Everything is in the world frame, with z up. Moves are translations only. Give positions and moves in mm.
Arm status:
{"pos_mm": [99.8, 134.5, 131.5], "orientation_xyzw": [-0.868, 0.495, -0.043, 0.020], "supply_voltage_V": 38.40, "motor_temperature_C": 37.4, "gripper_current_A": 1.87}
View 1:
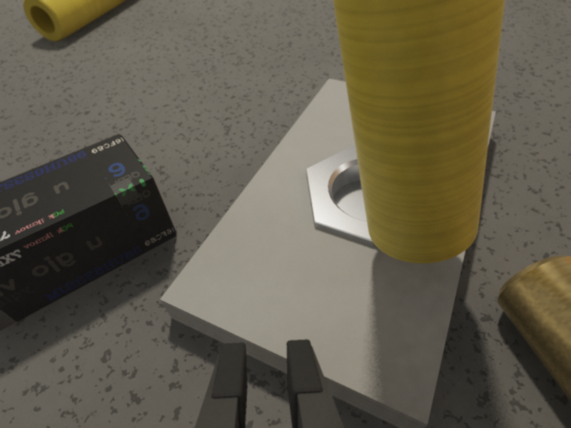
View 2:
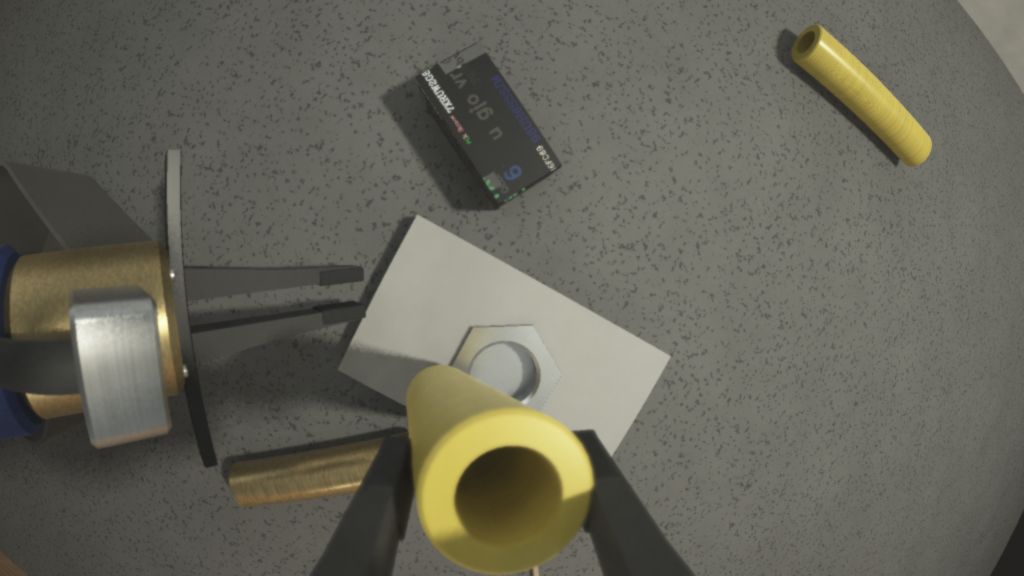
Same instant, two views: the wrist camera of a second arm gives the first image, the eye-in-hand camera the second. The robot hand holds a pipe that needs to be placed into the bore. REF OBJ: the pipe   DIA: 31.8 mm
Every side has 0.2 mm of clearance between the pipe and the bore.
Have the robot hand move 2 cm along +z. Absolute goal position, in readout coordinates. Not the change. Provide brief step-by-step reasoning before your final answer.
Now at [99.8, 134.5, 131.5]
Move by [0.0, 0.0, 20.0]
x: 99.8 + 0.0 = 99.8
y: 134.5 + 0.0 = 134.5
z: 131.5 + 20.0 = 151.5
Final answer: [99.8, 134.5, 151.5]
